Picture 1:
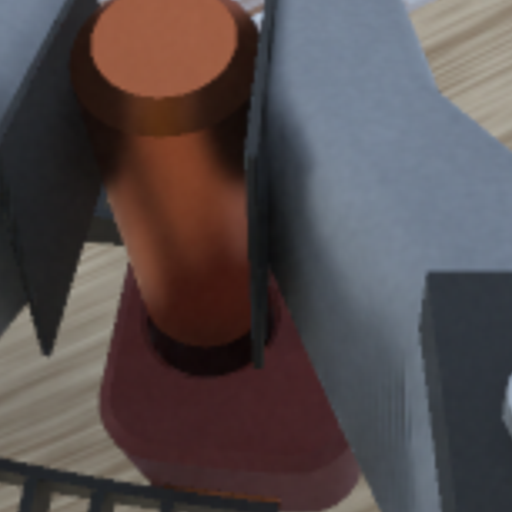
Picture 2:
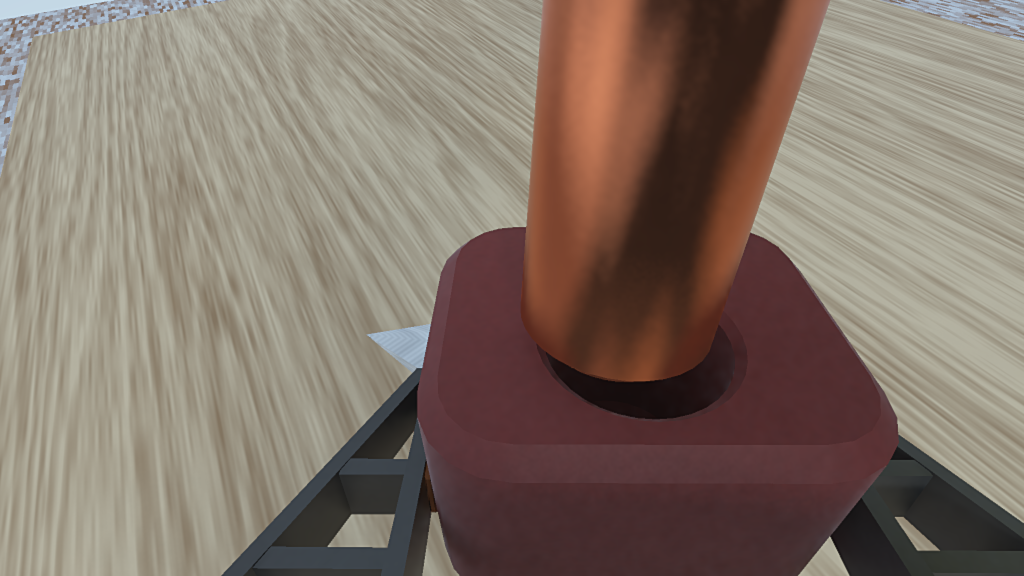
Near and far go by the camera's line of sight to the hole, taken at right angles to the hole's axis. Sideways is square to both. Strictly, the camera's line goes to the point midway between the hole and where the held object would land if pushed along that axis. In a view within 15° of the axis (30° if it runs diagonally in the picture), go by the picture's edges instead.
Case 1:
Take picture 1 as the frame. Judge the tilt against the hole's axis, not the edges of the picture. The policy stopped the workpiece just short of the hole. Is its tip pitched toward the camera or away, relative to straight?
Its tip is pitched away from the camera.
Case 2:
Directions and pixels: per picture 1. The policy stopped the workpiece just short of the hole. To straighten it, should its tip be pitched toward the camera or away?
Its tip should be pitched toward the camera.
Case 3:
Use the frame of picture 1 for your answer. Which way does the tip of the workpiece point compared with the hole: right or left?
Left
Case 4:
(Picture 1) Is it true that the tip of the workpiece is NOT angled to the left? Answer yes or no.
no
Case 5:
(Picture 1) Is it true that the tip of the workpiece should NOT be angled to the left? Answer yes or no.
yes
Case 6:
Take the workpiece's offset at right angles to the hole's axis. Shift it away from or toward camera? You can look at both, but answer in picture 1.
Toward
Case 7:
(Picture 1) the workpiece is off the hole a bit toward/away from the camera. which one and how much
away, 2.4 mm
